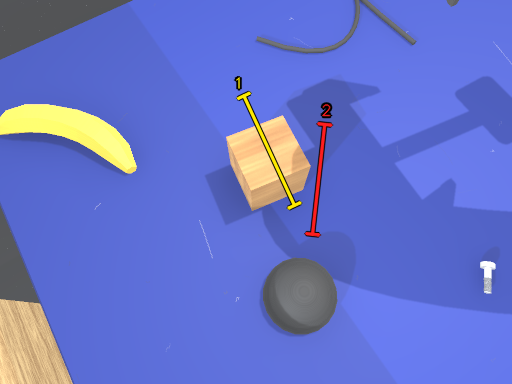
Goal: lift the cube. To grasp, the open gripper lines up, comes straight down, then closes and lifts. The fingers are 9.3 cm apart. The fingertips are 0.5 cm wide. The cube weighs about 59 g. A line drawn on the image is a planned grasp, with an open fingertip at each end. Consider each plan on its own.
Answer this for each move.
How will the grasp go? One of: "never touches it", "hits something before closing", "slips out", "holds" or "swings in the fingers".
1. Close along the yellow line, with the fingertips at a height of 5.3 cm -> never touches it
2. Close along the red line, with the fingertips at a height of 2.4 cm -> never touches it
